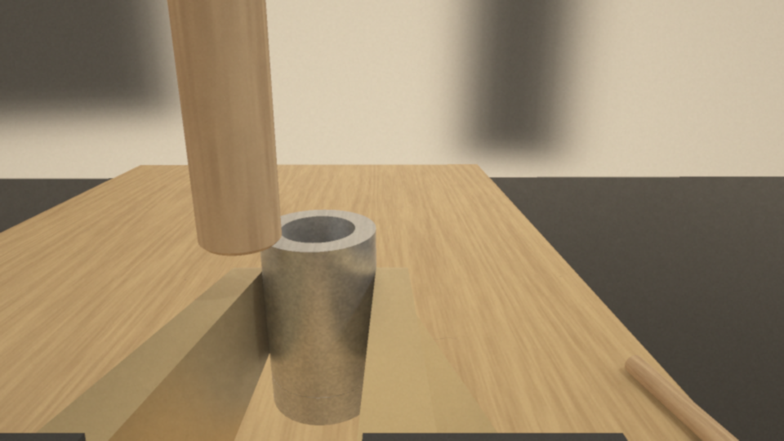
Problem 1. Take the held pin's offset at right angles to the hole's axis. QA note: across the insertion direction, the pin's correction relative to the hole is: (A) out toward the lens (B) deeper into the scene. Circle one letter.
B
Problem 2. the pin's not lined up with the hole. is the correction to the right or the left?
to the right
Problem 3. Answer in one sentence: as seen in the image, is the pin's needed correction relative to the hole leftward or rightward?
Its needed correction is rightward.
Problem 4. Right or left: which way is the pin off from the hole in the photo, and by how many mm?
Left, 11 mm
